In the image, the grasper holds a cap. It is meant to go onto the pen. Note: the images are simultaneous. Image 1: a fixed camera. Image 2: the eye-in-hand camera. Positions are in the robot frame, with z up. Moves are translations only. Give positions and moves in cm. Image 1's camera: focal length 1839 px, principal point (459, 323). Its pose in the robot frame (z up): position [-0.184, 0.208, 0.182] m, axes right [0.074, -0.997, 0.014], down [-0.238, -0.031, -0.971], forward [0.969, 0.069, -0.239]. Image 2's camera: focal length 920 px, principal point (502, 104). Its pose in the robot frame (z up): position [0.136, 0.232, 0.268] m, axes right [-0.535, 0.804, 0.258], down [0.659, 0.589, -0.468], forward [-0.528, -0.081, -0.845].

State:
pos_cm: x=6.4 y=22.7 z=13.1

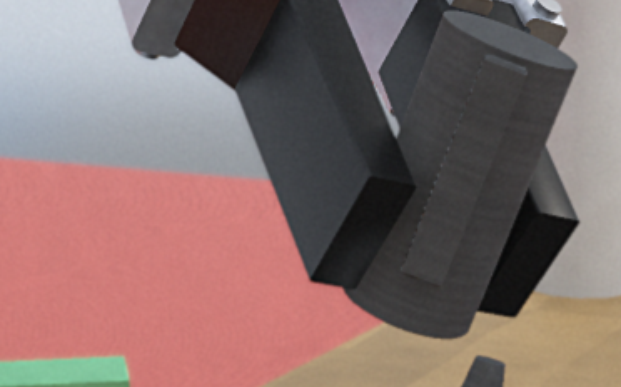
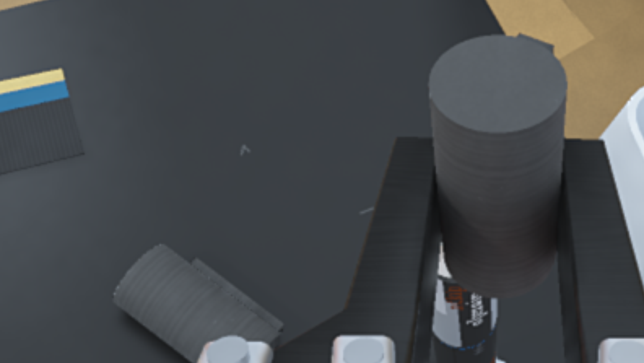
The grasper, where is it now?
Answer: x=6.4 y=22.7 z=13.1
